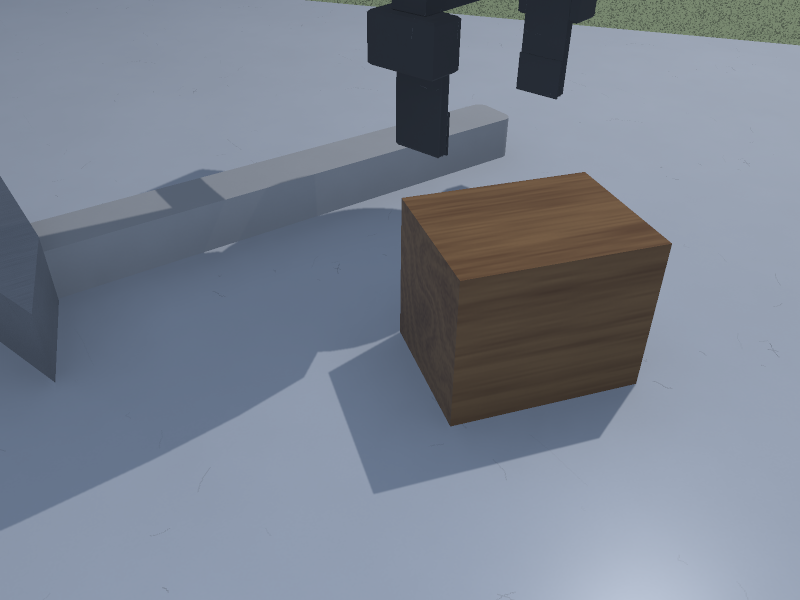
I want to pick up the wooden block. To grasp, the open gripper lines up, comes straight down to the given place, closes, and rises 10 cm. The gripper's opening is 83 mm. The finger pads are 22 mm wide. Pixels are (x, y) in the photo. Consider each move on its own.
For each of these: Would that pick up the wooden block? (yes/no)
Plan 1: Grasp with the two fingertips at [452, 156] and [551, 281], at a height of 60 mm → no
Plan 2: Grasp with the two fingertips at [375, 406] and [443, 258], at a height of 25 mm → no
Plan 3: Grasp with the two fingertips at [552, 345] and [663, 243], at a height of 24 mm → no
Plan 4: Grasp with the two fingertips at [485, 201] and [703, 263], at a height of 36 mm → no
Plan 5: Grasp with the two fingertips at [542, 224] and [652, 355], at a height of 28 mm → yes
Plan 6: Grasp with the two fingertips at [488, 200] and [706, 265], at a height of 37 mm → no
